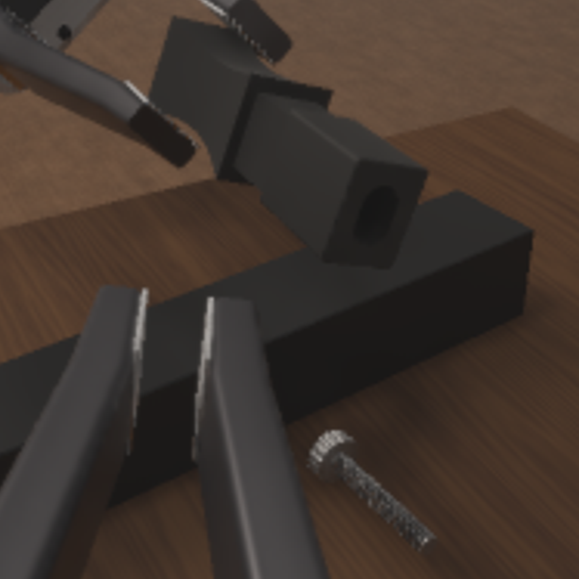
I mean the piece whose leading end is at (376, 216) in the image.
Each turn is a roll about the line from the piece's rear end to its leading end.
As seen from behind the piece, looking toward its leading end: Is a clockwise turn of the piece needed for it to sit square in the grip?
no
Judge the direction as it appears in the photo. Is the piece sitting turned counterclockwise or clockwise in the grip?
counterclockwise
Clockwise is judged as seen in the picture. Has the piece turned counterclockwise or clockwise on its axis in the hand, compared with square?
counterclockwise
